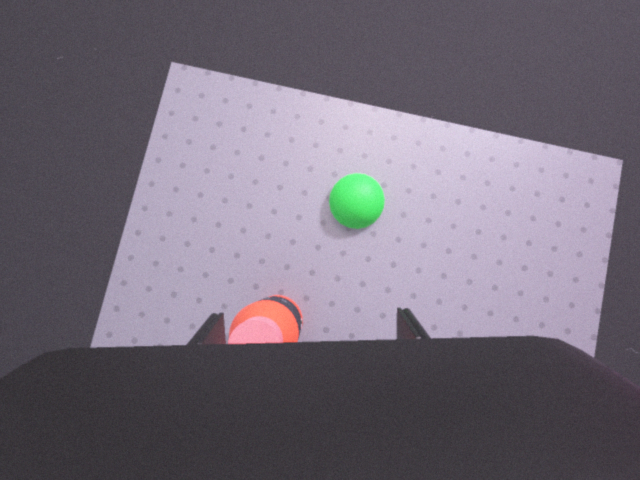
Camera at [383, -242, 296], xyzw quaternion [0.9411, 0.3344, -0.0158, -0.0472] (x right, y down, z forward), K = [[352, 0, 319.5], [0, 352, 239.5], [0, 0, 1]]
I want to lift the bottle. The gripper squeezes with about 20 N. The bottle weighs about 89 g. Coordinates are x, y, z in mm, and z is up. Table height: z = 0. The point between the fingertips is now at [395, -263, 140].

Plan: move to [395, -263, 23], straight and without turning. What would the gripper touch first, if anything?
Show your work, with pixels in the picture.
Path of the gripper's tip: [311, 331] to [314, 306]
Height above the table: 140 mm to 23 mm
After 36 mm, a finger hits the bottle at [241, 339].
Answer: The bottle

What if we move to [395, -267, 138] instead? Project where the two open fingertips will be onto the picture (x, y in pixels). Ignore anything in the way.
[221, 339] and [389, 335]

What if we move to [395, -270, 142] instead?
[214, 346] and [387, 341]
